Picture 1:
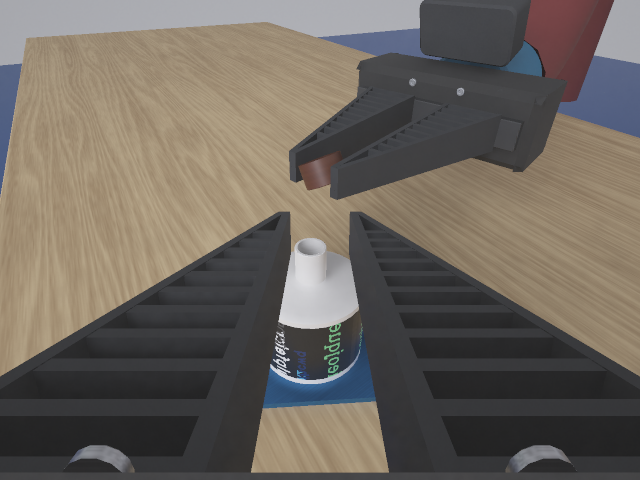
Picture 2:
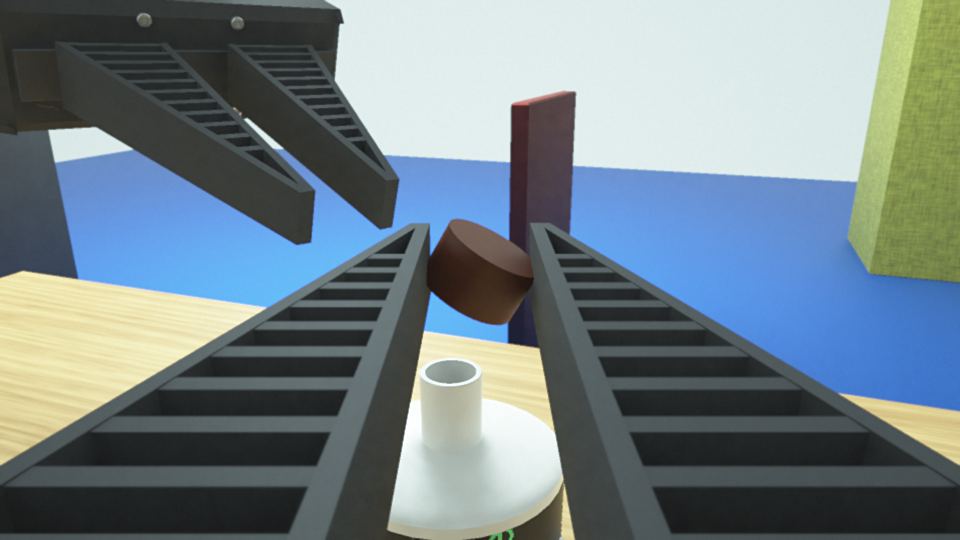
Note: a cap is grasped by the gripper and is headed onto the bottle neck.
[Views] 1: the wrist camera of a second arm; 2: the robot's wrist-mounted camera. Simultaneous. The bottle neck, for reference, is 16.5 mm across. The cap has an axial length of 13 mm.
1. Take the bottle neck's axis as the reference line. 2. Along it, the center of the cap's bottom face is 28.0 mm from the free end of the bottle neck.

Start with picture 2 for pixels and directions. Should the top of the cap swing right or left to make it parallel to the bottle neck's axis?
Left
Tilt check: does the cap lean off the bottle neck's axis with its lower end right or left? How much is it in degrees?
29° left
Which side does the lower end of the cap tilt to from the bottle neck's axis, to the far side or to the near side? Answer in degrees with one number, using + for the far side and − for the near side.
+4
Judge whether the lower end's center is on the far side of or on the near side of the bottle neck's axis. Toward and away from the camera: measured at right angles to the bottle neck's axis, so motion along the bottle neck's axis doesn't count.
Near side
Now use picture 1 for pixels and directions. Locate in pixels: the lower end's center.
(327, 182)
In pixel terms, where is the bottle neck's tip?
(310, 246)
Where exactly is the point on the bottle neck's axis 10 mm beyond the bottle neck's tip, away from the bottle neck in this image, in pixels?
(310, 230)
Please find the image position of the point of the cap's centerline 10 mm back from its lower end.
(321, 163)
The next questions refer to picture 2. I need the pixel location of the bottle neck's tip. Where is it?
(450, 371)
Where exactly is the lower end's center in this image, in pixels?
(465, 295)
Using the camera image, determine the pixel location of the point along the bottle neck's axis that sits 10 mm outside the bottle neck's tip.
(450, 336)
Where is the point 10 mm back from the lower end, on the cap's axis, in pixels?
(488, 257)
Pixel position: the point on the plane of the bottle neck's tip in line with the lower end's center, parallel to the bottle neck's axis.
(466, 407)
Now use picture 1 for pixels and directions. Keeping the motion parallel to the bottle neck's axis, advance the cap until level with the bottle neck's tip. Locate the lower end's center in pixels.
(326, 228)
